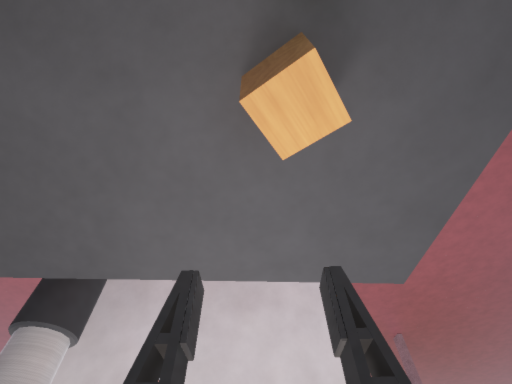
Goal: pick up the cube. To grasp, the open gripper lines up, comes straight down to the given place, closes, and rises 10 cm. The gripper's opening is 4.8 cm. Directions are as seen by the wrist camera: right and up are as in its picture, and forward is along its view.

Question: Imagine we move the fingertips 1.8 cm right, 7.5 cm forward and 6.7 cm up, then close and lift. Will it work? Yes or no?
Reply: No

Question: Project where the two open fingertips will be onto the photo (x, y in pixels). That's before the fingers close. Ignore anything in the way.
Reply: [251, 145] and [321, 143]

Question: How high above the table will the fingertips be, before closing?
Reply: 2.9 cm

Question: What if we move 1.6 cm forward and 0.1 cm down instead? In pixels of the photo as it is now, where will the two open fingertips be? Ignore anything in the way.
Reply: [208, 271] and [312, 268]

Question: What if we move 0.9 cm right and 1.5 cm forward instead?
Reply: [229, 269] and [333, 266]

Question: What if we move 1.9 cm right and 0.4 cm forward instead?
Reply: [248, 277] and [363, 273]

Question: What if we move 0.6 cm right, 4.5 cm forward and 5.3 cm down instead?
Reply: [228, 346] and [312, 344]
